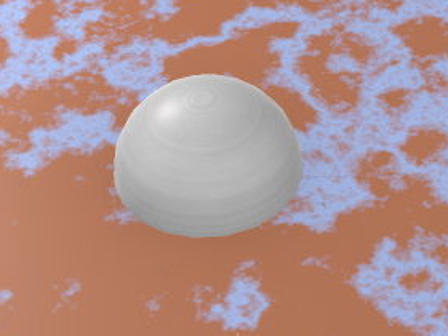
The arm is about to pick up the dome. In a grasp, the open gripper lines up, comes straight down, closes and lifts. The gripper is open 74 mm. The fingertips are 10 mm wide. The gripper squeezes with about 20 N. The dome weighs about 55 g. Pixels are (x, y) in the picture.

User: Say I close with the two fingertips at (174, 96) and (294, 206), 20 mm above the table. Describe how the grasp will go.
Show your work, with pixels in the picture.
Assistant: Way in: a finger hits the dome at (176, 80).
Answer: A finger hits the dome on the way in.
